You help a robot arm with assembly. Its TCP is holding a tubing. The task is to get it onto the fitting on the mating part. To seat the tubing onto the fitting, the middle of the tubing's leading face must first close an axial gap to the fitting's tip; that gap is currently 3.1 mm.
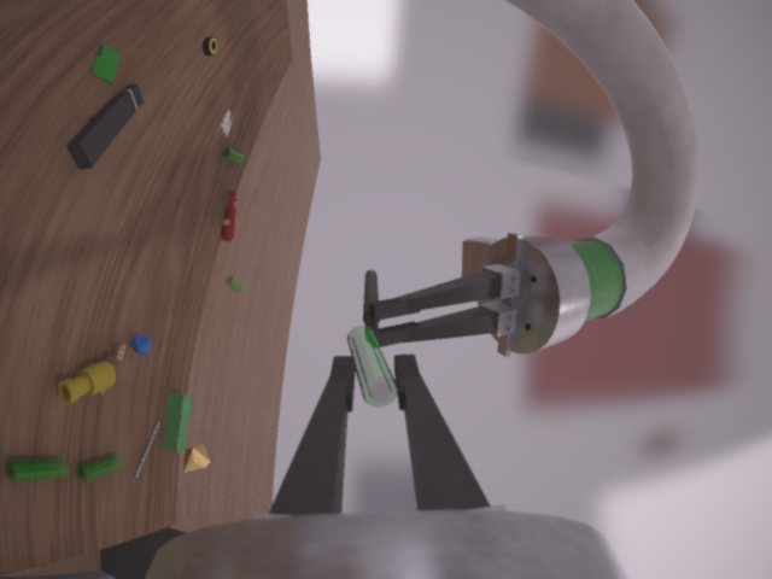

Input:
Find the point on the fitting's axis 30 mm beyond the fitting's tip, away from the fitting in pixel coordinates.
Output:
[372, 367]
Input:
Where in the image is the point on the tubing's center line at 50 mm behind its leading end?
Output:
[379, 390]
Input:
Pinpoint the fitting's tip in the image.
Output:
[371, 338]
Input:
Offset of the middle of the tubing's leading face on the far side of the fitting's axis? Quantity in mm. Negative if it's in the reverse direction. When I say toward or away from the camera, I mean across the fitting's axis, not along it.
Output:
-1.5
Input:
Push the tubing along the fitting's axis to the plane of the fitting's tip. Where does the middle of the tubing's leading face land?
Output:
[360, 335]
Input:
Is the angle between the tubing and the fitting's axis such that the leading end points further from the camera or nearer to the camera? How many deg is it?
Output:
further, 1 degree
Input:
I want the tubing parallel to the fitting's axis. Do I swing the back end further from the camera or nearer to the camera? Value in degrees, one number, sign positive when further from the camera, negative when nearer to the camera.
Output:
1
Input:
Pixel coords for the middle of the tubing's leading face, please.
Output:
[360, 338]
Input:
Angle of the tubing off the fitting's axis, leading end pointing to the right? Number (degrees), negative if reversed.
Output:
-10
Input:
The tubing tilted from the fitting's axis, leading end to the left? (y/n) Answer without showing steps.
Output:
yes
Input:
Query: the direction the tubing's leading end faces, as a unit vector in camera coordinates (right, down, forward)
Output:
[-0.21, -0.27, 0.94]
